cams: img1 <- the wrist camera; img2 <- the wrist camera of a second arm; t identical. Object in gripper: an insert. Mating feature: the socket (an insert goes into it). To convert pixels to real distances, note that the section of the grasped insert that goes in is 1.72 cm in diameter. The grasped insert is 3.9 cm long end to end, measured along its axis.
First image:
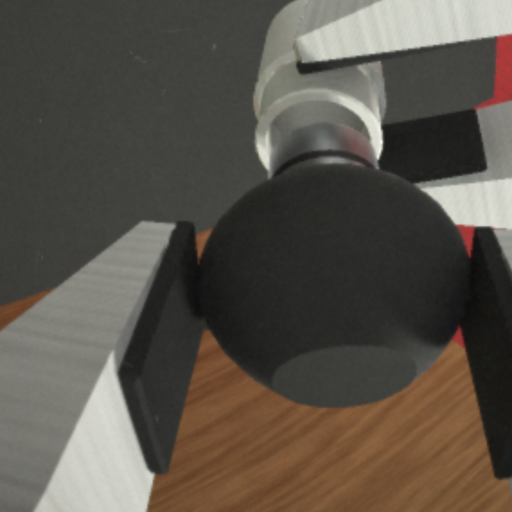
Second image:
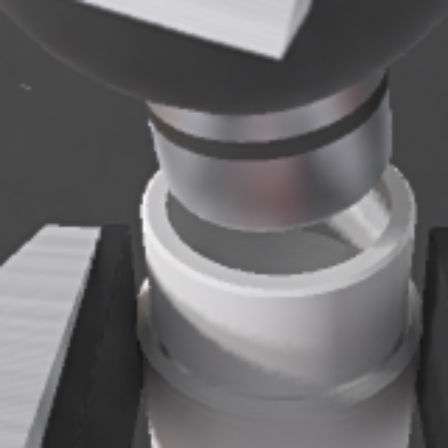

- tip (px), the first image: (322, 161)
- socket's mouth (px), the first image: (318, 144)
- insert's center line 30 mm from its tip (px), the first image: (338, 320)
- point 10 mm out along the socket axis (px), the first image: (316, 182)
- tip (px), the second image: (276, 157)
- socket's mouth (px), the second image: (278, 200)
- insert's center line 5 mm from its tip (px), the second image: (268, 103)
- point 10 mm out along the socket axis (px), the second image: (278, 92)
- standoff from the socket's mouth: 5 mm
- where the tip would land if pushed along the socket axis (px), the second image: (277, 206)
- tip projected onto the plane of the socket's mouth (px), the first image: (323, 144)

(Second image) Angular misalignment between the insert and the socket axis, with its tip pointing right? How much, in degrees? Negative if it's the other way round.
7

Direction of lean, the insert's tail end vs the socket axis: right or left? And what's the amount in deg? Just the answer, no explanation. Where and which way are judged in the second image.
left, 7°

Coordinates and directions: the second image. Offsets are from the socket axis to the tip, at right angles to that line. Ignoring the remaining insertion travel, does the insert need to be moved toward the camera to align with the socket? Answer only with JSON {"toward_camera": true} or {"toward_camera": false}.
{"toward_camera": false}

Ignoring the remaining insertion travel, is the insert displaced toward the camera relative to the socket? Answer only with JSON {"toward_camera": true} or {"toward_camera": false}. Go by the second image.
{"toward_camera": true}

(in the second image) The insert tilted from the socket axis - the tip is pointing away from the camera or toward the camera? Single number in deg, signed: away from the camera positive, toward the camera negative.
3

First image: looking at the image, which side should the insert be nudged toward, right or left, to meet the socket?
left

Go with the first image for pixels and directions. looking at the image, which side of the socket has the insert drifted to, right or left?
right
